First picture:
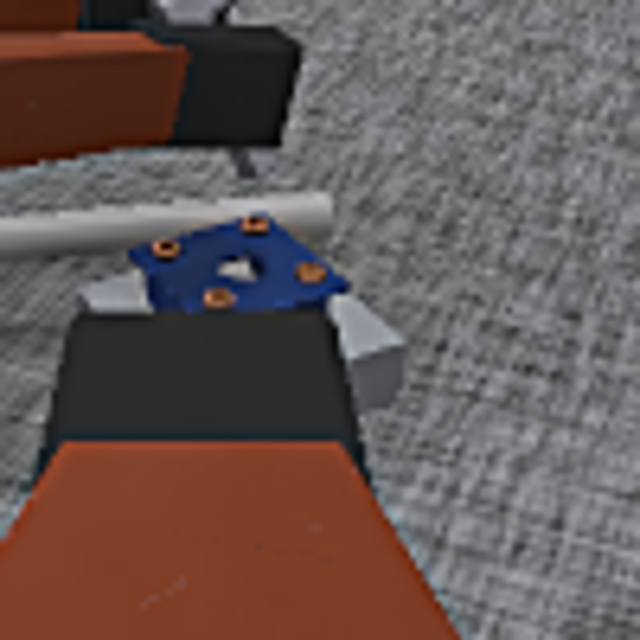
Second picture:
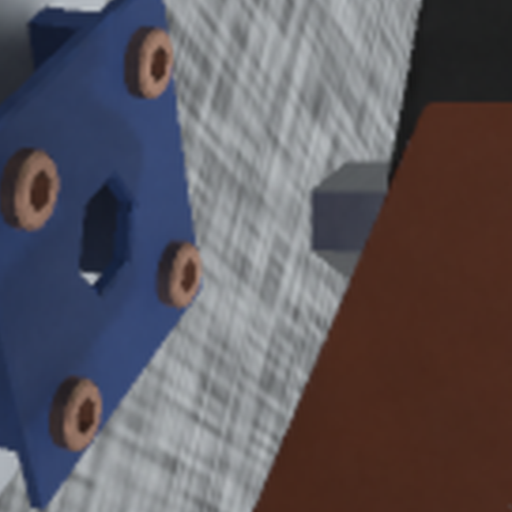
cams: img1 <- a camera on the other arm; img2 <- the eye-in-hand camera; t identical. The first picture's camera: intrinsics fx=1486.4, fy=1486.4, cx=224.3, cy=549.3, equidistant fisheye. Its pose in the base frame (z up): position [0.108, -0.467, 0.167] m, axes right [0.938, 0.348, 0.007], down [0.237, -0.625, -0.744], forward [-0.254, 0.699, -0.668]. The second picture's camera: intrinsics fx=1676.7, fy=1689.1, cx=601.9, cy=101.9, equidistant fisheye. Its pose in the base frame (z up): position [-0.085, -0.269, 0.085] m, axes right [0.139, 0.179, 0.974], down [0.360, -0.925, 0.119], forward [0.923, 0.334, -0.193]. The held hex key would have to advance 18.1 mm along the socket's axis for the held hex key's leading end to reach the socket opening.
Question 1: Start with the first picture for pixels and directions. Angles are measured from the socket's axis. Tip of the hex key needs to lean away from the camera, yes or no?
Yes

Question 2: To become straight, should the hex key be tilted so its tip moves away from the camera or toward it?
It should be tilted so its tip moves away from the camera.

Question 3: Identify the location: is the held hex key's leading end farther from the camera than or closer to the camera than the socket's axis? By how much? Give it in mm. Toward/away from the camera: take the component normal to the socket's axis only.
Farther, 4 mm

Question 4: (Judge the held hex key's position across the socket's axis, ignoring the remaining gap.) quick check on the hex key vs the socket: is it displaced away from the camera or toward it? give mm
away from the camera, 4 mm

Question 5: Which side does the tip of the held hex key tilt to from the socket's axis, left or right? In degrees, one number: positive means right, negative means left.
+25

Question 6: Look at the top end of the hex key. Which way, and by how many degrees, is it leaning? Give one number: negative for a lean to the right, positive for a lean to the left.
+25°

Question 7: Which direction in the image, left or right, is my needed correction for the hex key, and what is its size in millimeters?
Left, 3 mm

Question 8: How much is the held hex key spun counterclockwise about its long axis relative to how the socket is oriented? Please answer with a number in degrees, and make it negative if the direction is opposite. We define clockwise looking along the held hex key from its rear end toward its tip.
0
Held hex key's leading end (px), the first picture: (260, 170)
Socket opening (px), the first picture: (243, 265)
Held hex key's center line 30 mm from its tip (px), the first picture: (190, 24)
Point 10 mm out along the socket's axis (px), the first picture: (243, 218)
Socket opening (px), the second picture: (108, 235)
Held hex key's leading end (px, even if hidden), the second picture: (341, 219)
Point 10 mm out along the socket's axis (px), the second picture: (223, 254)
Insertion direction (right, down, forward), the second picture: [-0.97, -0.12, 0.19]
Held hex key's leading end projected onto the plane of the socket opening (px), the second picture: (130, 187)
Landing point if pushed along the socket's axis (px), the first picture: (258, 255)

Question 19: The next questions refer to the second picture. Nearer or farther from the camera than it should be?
farther

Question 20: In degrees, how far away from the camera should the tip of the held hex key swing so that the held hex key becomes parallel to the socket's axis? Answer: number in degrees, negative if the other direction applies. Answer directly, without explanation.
-26

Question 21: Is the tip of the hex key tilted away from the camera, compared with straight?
Yes
